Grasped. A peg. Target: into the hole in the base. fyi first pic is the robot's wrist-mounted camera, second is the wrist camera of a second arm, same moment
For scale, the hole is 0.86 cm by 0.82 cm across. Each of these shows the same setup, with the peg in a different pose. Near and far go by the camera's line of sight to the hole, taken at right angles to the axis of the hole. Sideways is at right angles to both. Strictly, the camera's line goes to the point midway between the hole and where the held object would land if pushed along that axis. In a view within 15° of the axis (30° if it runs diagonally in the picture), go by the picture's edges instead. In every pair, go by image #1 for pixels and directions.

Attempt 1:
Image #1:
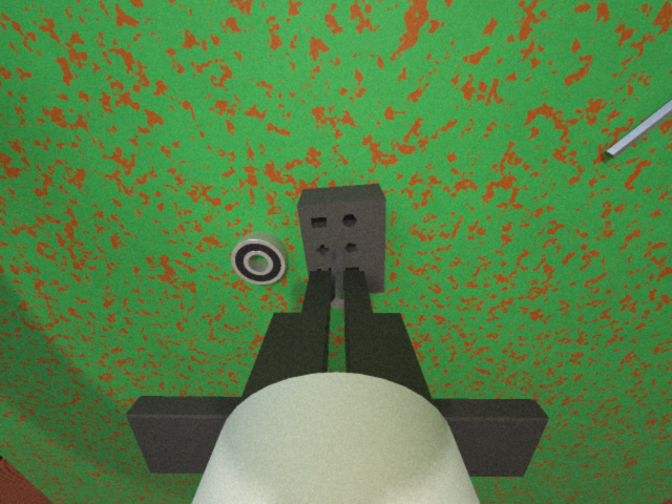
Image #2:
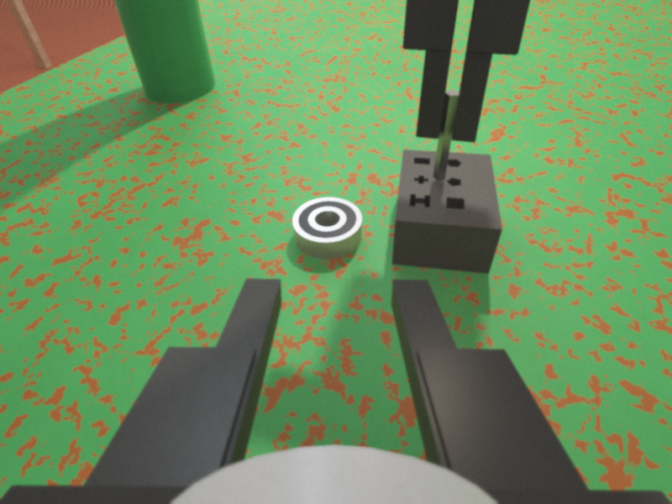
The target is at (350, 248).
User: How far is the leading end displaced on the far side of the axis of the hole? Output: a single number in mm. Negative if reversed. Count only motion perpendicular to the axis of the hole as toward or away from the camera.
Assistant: 0.5
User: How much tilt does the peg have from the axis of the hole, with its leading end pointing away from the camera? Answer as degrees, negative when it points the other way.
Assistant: 0
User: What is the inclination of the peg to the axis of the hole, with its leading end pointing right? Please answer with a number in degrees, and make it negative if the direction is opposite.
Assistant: 0
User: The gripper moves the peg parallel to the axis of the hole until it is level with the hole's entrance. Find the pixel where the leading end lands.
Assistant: (337, 249)

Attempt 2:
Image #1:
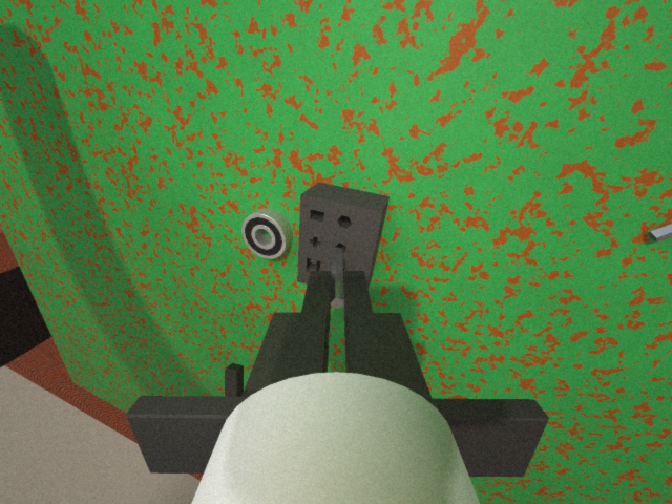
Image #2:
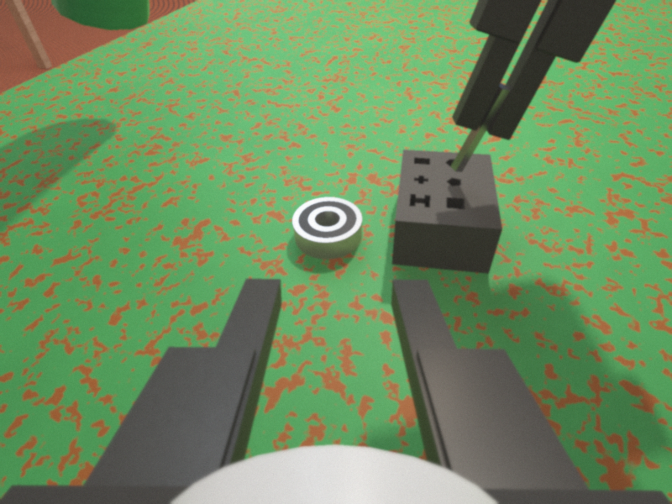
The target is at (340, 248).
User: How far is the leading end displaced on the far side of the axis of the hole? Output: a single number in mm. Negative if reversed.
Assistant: -2.0
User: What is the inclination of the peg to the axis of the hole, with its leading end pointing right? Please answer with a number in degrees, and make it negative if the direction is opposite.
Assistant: -16
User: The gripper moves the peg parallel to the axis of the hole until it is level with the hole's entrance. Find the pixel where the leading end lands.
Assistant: (341, 246)

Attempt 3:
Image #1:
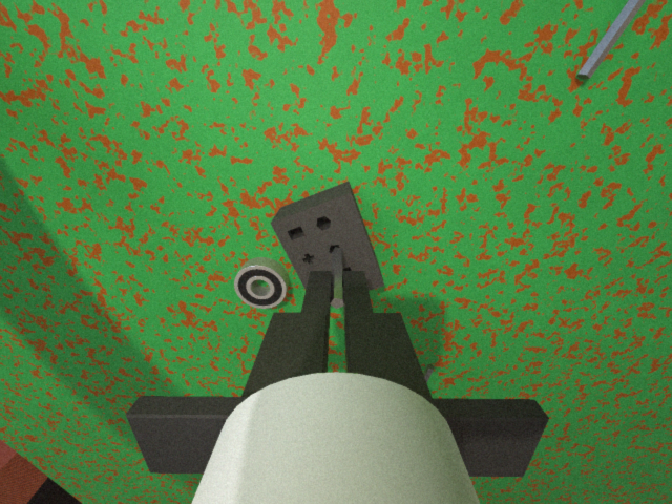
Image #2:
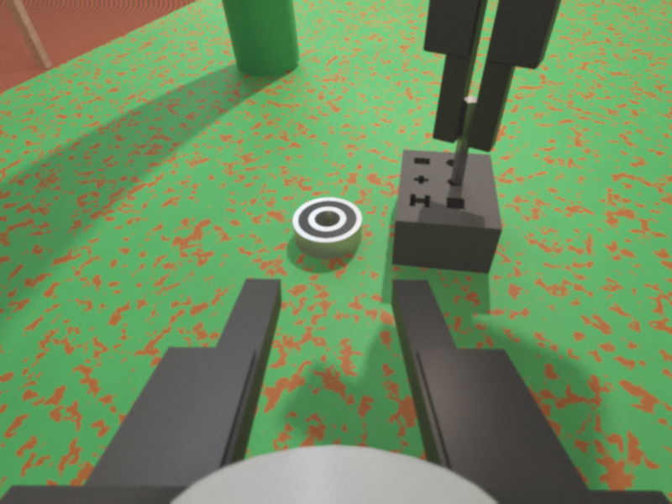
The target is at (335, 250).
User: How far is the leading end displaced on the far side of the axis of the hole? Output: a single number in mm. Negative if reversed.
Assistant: 0.4
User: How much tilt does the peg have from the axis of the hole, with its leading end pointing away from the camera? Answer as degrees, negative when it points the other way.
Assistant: -4
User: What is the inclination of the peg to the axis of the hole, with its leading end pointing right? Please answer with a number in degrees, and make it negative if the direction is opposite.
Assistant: 0
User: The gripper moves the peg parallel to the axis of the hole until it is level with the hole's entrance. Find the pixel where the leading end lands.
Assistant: (337, 250)

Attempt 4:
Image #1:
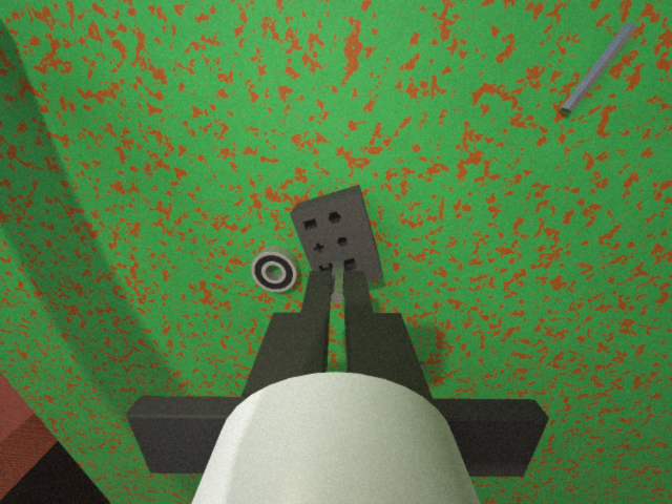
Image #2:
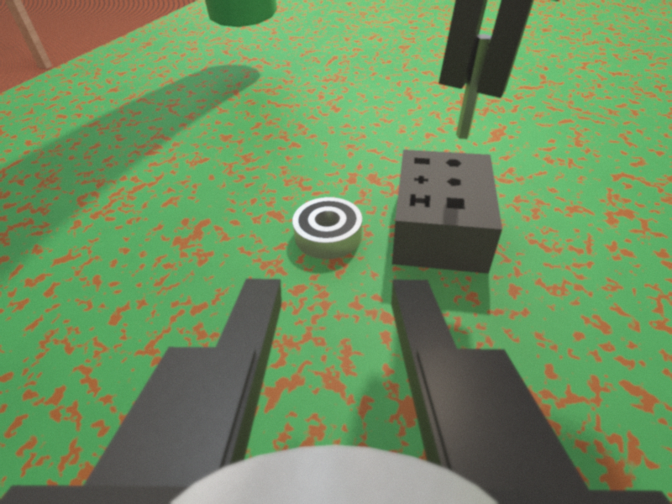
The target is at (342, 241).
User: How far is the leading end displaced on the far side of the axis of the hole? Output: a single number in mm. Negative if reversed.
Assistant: -1.5
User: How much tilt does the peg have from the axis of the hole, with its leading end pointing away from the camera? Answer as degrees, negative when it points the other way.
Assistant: 1
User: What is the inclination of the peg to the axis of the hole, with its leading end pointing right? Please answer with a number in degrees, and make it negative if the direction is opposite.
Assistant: -1
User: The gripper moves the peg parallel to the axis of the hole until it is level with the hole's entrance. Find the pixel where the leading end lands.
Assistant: (341, 240)

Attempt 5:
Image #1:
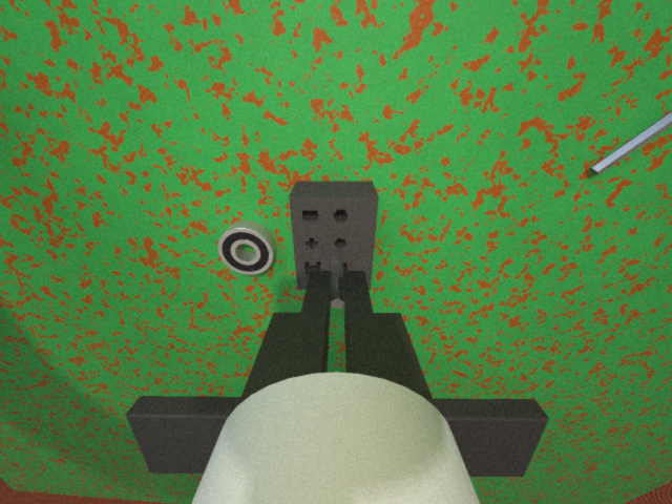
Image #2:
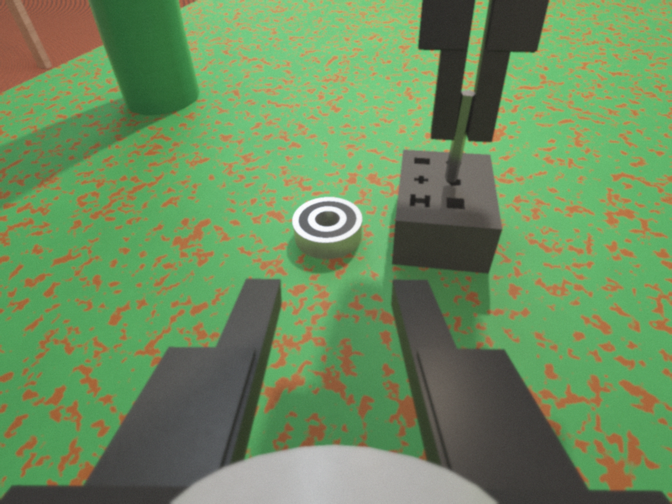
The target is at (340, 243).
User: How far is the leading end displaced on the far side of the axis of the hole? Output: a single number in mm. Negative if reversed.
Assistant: 3.3
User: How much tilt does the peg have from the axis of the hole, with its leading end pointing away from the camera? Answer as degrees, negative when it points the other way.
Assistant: 0
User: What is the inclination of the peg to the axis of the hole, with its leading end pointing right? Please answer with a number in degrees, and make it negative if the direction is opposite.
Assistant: -1
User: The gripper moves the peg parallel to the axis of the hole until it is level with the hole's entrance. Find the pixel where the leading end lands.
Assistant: (336, 248)
